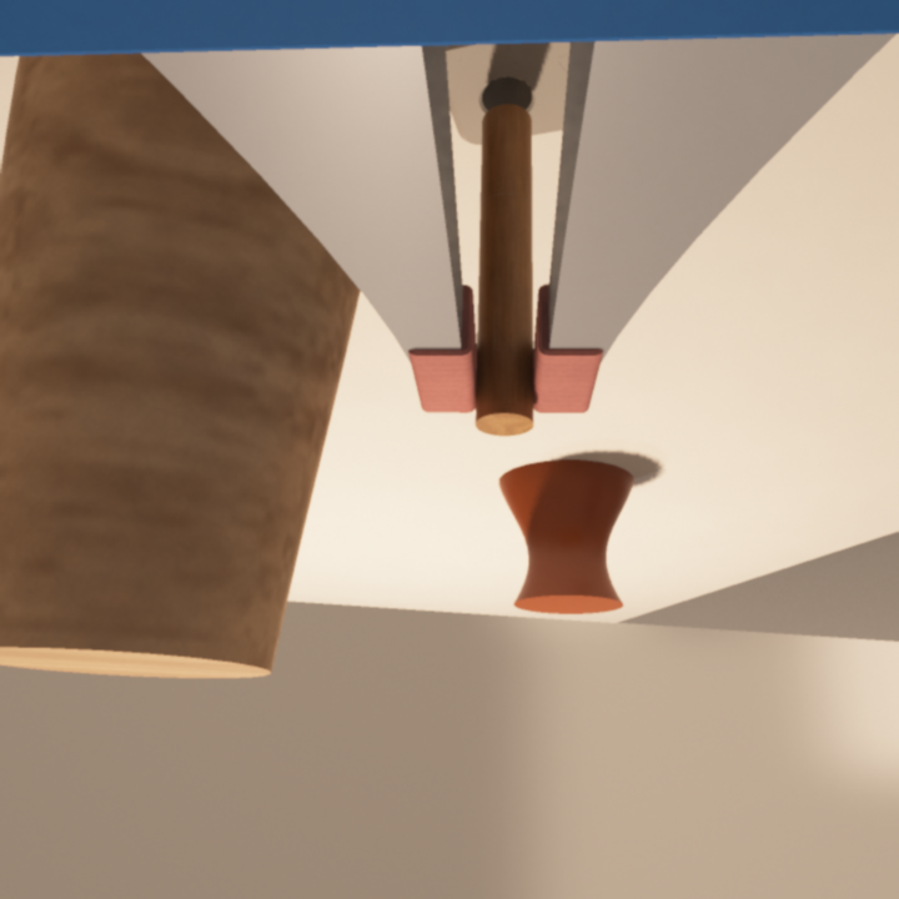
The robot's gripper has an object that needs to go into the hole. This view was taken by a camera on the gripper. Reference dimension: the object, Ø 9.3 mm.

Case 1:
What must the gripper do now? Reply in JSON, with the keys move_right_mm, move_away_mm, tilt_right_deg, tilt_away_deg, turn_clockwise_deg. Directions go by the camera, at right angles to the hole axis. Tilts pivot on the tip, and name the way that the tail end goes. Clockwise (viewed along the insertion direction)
{"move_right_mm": 0.0, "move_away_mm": -0.1, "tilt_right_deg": 0, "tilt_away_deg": 0, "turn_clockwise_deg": 0}
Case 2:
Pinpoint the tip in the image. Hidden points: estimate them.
(506, 123)
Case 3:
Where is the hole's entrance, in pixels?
(507, 99)
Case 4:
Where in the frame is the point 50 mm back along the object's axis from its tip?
(505, 362)
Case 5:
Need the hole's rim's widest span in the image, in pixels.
51 px
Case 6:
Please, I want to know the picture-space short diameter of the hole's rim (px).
40 px
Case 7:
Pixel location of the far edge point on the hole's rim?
(506, 119)
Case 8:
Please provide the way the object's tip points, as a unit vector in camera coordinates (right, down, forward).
[0.03, -0.94, 0.35]
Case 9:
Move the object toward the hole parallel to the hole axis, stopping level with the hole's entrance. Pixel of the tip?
(507, 100)
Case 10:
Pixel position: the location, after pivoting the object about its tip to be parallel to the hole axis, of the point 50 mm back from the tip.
(505, 362)
